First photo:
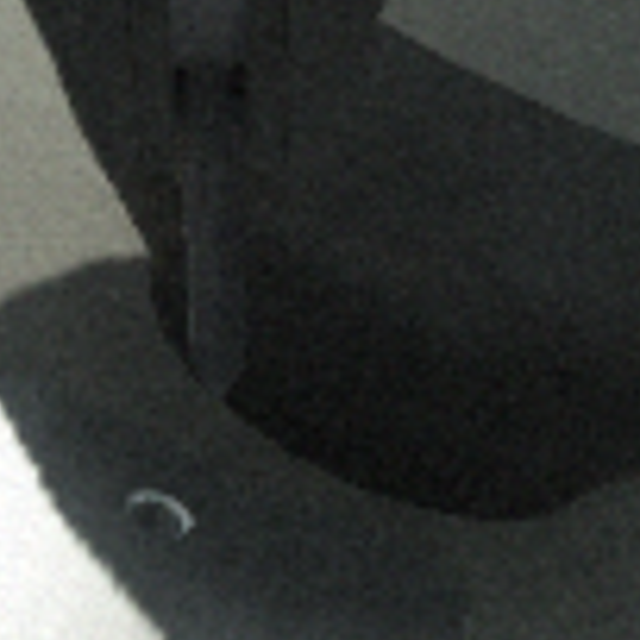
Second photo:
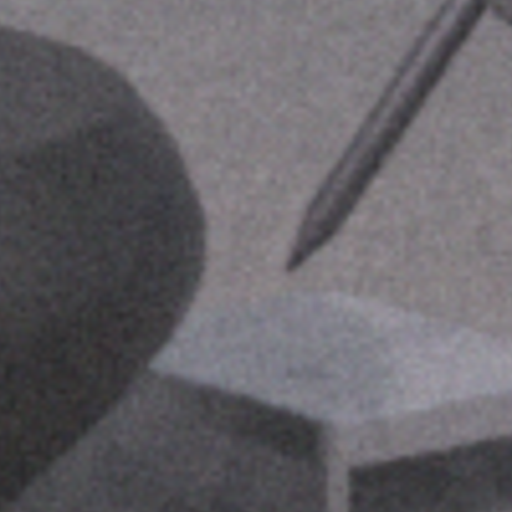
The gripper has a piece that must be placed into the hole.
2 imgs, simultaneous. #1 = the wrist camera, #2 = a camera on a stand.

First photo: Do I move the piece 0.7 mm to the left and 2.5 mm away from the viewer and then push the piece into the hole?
No. That move goes the wrong way. Tilt the piece's tail end 13° to the right and 32° away from the viewer, pivoting on its leading end. Move the piece 0.7 mm to the left and 2.5 mm toward the viewer. Then guide it straight in.

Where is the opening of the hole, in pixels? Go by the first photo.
[159, 513]

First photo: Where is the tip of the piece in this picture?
[219, 399]

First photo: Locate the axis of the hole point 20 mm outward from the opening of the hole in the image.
[238, 337]

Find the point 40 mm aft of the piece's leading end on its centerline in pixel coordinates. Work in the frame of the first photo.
[210, 100]

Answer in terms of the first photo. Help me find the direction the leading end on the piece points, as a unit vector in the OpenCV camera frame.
[0.02, 0.56, 0.83]

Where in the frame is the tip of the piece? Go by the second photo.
[287, 272]

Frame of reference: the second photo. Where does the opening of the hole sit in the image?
[305, 370]

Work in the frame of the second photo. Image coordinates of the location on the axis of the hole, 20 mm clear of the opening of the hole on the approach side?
[308, 206]

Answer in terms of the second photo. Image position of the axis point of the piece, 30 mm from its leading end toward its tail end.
[429, 58]

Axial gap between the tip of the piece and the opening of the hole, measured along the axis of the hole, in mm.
12.2 mm

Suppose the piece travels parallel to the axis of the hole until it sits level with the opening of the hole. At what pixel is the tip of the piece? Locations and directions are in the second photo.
[285, 372]

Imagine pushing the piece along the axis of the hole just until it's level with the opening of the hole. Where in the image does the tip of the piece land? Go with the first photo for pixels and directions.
[172, 502]

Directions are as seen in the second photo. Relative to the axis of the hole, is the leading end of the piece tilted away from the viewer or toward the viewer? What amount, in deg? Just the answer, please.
Toward, 12°

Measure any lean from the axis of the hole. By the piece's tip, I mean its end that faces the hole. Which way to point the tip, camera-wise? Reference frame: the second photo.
Away from the camera.
